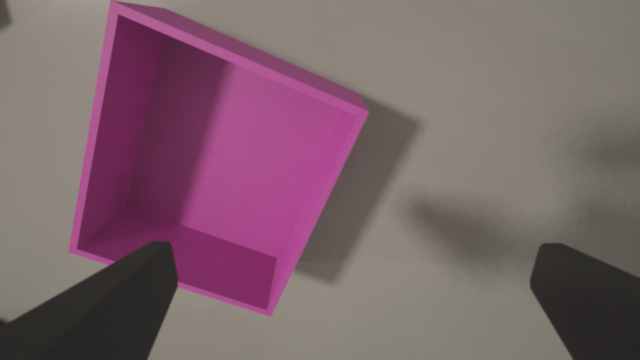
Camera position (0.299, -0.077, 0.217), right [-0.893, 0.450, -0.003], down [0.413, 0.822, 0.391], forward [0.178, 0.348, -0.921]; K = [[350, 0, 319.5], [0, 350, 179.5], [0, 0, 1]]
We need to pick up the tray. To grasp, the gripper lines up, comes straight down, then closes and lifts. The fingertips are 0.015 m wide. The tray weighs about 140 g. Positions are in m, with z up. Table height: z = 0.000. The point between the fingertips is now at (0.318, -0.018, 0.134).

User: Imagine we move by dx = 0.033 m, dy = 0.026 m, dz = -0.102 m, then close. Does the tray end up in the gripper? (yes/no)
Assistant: yes
